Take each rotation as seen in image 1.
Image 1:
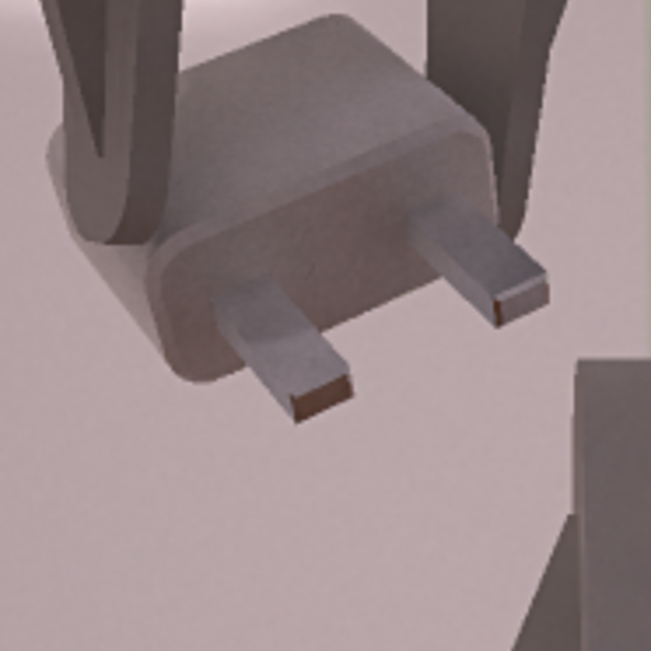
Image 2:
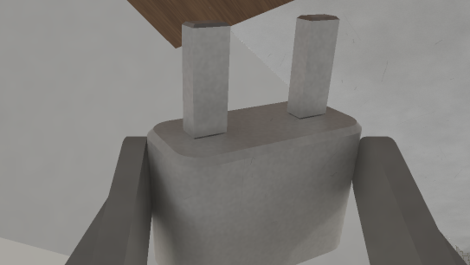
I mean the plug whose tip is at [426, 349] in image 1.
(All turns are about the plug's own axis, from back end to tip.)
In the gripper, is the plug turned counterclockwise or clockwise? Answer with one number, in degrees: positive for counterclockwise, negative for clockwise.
28
